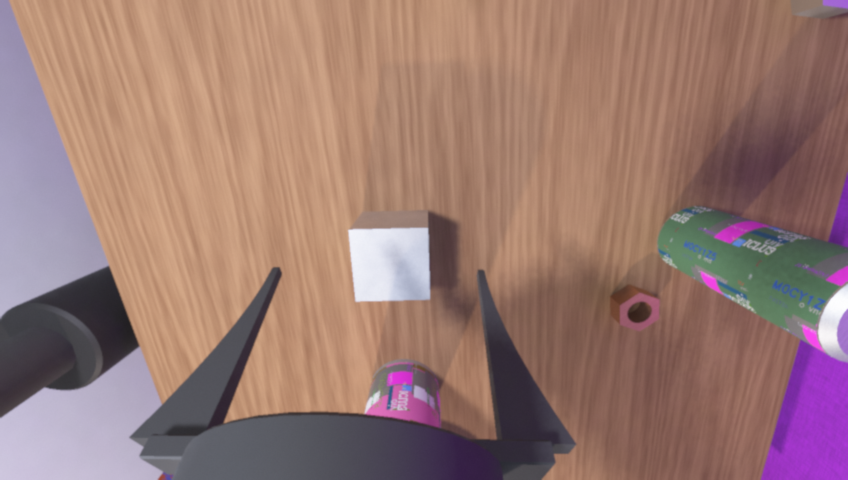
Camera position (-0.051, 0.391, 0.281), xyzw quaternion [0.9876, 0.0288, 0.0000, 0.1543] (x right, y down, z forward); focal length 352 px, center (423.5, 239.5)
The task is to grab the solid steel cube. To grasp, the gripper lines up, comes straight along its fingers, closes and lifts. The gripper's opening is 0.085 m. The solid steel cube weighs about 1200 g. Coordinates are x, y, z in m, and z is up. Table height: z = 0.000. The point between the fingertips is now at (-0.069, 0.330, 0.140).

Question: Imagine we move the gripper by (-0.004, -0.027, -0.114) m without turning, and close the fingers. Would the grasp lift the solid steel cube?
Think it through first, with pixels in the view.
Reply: Open fingertips: (336, 245) and (448, 247)
Their height above the table: 0.027 m
Way in: clear.
The fingers overlap it by 0.031 m from their tips.
Width at the pads: 0.053 m
Once gripped, the pads press on it head-on.
Weight: about 1200 g
Center of mass: (394, 252)
The pads can hold that.
Answer: Yes
